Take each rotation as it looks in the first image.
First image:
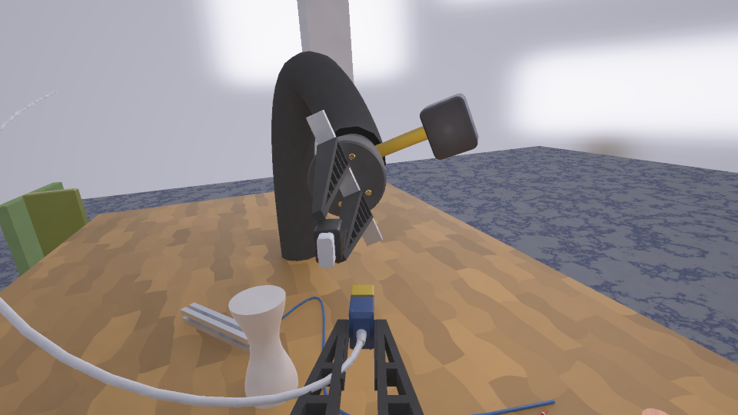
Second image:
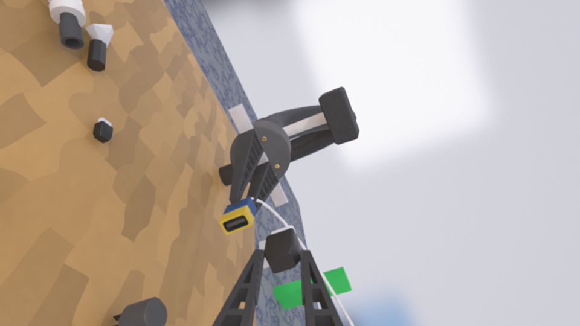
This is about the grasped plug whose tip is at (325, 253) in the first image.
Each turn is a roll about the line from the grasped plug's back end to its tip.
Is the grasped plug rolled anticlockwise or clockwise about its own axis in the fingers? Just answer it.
clockwise
